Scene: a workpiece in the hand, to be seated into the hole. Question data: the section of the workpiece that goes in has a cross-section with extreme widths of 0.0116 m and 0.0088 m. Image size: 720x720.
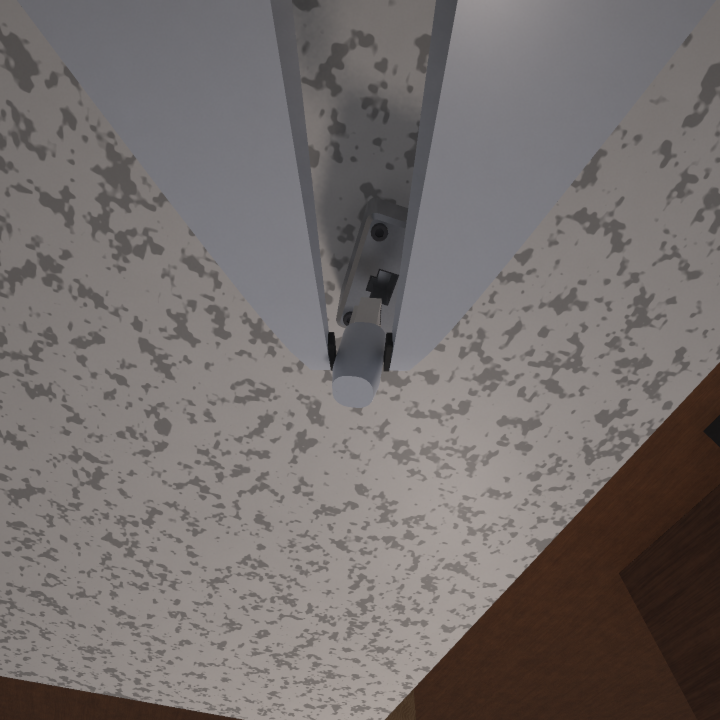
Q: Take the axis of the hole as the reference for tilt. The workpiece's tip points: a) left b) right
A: b
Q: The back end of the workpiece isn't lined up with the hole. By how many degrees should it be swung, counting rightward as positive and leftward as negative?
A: +8°
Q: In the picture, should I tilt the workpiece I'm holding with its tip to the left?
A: Yes
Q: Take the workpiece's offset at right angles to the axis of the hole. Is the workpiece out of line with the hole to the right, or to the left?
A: left
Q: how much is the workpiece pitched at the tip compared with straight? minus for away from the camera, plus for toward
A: +9°
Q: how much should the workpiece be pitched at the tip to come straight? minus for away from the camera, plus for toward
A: -9°
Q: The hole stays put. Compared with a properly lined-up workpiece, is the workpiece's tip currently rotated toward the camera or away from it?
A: The tip is rotated 9° toward the camera.
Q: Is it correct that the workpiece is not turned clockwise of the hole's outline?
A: Yes
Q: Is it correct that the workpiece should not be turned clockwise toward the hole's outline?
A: No
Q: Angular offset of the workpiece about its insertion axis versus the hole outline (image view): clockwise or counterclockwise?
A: counterclockwise
